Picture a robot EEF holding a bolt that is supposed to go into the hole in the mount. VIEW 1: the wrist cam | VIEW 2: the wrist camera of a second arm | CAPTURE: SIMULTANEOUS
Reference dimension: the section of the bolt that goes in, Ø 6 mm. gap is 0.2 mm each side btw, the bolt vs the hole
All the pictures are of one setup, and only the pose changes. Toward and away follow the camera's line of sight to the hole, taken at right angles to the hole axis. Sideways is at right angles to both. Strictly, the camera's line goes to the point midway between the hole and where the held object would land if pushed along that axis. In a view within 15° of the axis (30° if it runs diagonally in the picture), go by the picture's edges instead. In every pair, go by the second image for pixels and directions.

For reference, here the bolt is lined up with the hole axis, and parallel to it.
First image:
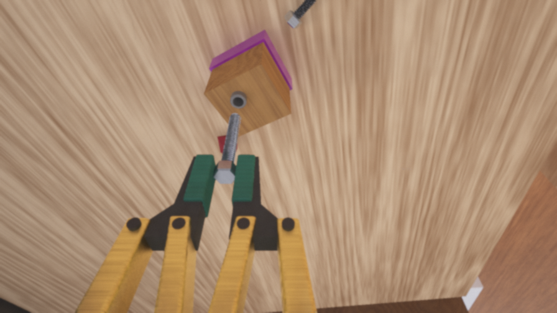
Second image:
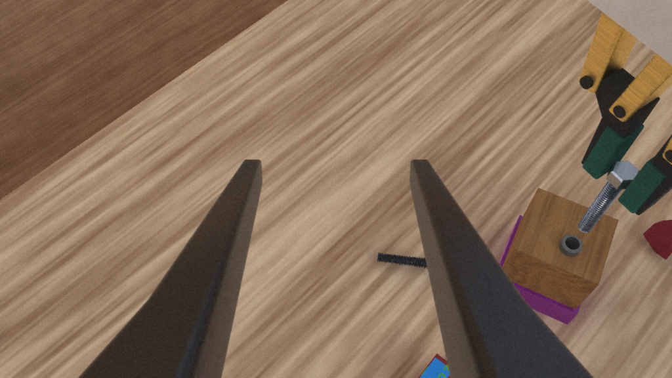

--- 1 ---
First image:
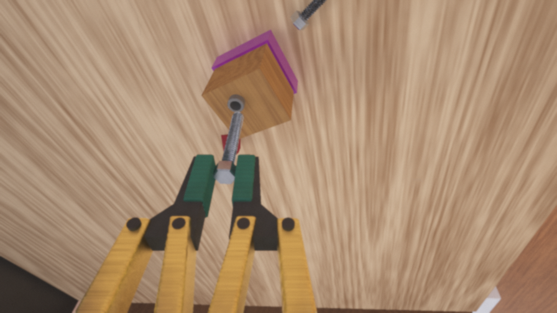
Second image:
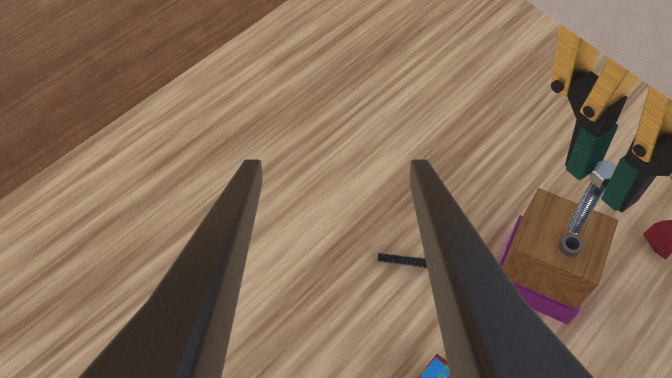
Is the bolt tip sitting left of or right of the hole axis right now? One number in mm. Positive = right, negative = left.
-3.1

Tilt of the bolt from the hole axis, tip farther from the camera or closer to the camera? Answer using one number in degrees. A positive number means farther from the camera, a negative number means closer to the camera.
0
